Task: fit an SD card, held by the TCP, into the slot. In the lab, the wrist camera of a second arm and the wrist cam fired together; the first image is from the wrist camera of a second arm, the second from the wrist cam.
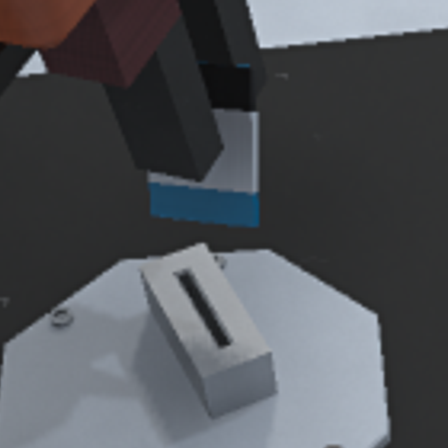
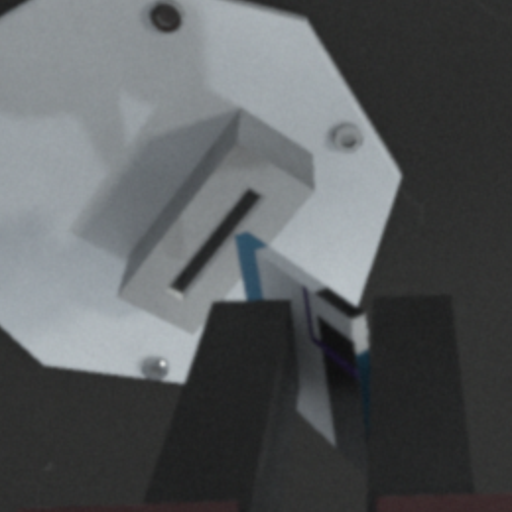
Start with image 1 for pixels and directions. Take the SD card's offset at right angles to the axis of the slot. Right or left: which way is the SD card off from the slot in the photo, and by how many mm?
Right, 3.7 mm
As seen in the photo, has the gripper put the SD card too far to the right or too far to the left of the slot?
It has put it too far to the right.
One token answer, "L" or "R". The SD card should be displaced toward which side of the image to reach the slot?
L
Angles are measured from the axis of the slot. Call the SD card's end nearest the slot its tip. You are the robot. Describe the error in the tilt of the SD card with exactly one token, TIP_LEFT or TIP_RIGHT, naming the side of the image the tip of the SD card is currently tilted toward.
TIP_LEFT
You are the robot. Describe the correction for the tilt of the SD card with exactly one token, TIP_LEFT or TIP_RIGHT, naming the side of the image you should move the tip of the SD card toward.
TIP_RIGHT
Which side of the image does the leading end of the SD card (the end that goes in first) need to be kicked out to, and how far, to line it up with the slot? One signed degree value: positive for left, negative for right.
-9°
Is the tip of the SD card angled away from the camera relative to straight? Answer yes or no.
no
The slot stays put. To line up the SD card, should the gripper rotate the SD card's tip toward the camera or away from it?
Rotate the tip 29° away from the camera.
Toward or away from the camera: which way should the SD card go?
Toward the camera
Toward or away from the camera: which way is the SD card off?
Away from the camera
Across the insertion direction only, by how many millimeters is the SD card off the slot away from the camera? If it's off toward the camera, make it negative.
+6.4 mm
